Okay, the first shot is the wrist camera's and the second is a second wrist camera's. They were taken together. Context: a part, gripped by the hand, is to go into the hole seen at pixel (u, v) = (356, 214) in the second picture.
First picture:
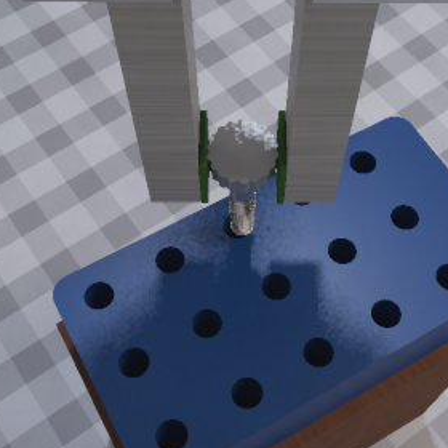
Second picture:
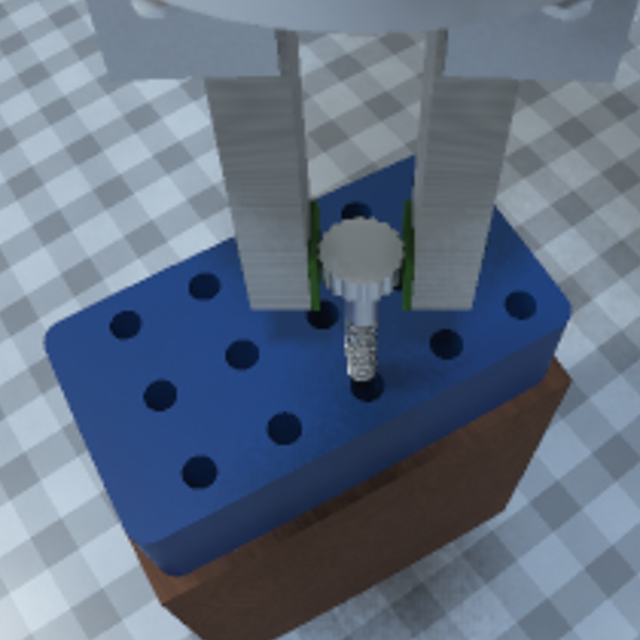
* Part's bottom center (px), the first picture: [242, 225]
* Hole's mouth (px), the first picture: [247, 392]
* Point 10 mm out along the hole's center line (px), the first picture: [247, 380]
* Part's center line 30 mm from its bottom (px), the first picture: [242, 170]
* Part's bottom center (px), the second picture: [361, 368]
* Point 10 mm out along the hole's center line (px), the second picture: [356, 188]
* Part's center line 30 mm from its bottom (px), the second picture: [361, 280]
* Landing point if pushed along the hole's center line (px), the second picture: [361, 377]
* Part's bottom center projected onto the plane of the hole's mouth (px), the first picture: [242, 232]
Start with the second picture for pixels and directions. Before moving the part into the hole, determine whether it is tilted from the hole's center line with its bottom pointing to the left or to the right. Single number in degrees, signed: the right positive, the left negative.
0
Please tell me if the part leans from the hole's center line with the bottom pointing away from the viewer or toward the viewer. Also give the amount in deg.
Toward, 5 deg
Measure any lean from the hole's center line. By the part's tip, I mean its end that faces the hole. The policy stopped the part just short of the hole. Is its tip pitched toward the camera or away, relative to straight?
Its tip is pitched toward the camera.
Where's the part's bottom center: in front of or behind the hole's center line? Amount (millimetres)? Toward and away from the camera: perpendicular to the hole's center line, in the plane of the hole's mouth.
In front, 40.8 mm
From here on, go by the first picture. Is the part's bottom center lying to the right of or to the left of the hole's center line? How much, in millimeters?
Left, 1.5 mm
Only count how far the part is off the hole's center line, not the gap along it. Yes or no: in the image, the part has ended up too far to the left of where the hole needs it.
Yes
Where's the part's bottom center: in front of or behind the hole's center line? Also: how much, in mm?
Behind, 40.8 mm
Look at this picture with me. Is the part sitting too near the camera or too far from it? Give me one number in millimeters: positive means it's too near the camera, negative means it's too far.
-40.8 mm
